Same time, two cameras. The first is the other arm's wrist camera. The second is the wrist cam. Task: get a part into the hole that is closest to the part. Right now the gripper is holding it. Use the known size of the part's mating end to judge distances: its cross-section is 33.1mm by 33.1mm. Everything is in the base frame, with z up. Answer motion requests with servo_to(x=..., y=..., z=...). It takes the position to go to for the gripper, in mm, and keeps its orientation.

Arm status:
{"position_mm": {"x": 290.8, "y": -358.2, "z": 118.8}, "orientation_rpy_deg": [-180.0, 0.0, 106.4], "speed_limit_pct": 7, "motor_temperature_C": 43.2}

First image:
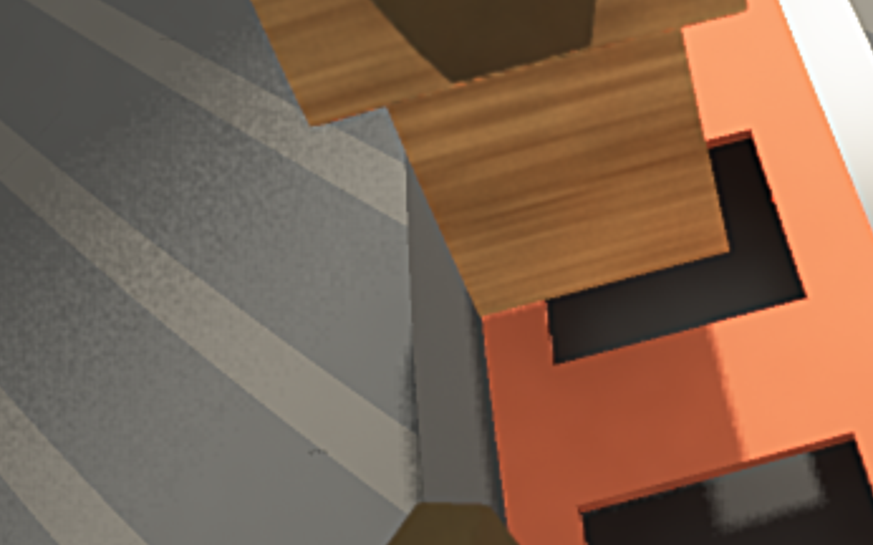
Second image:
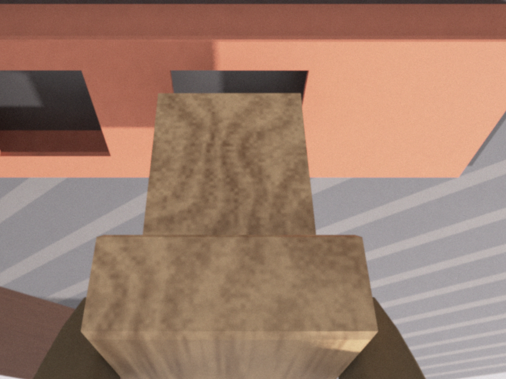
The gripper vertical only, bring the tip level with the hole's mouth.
servo_to(x=290.8, y=-358.2, z=105.2)
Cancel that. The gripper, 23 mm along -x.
servo_to(x=267.8, y=-358.2, z=118.8)
